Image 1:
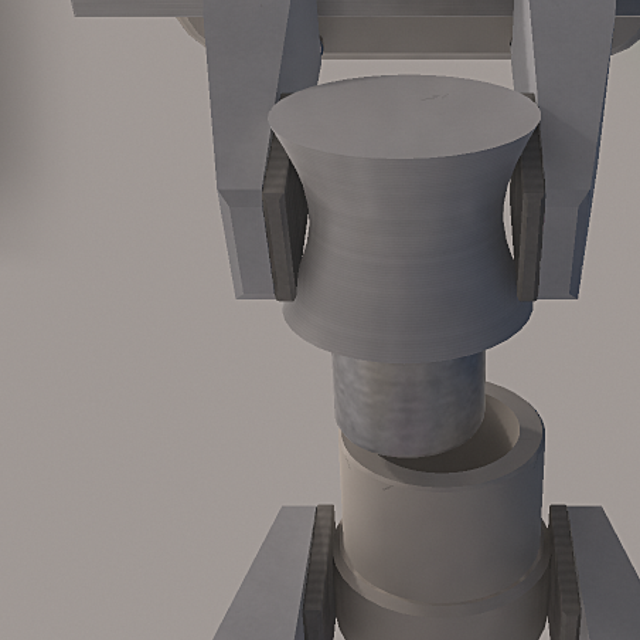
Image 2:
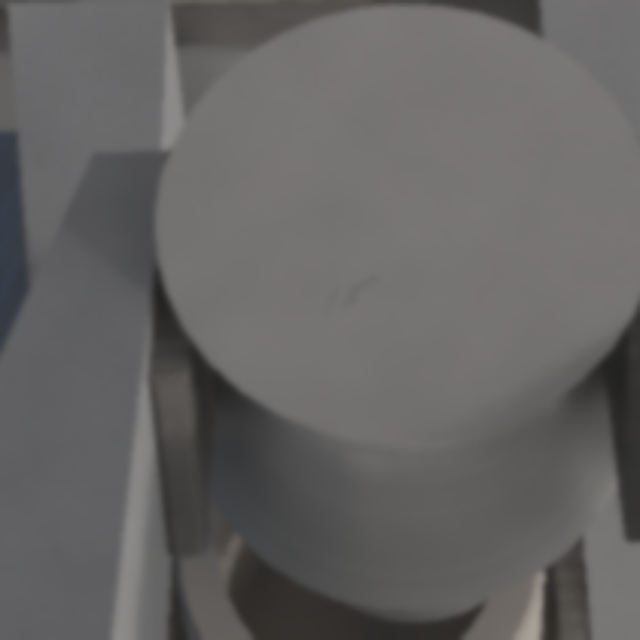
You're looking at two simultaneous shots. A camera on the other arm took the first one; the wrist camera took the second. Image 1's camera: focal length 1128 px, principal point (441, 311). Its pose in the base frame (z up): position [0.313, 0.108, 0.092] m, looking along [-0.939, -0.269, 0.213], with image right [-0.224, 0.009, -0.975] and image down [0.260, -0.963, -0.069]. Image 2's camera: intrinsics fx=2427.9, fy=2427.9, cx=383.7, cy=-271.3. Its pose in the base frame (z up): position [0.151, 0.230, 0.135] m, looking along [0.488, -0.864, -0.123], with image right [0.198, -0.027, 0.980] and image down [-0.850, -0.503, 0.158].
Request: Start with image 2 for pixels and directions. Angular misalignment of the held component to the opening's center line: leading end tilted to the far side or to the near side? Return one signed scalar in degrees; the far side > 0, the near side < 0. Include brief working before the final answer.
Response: If it were straight, the held component would be seen about 25° from end-on
It's seen about 25° from end-on
Its back end leans 25 - 25 = 0°
=> 0

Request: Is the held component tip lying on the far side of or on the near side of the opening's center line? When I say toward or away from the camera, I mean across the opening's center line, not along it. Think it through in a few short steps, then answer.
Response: Image 2: leading end at (413, 497), opening at (359, 543)
Image 1: leading end at (409, 416), opening at (441, 427)
Let g be the gap along the axis, d the offset away from image 2's camera, and s the offset to the right in image 2
s ≈ 3.9 mm
In image 2 it looks 2.7 mm out along the axis: 0.4 g + 0.92 d - 0.03 s = 2.7
In image 1 it looks 1.2 mm out along the axis: 0.84 g - 0.55 d - 0.01 s = 1.2
Solving: g = 2.7 mm, d = 1.9 mm
=> far side

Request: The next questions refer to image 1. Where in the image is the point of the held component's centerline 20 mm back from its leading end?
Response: (407, 267)

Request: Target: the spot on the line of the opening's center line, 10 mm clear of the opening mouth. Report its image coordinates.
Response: (441, 356)

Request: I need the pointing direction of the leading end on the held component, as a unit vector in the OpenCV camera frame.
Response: [0.00, 0.89, 0.46]

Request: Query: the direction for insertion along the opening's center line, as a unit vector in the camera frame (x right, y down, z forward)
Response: [0.00, 0.89, 0.46]

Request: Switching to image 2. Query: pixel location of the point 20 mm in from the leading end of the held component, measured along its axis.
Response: (409, 359)

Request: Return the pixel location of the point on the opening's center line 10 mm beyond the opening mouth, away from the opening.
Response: (354, 479)

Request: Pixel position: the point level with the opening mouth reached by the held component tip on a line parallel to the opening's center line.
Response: (414, 514)

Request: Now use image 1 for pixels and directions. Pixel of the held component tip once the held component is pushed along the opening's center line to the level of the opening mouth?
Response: (410, 435)

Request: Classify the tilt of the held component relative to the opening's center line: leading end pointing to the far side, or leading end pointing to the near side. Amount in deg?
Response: 0°
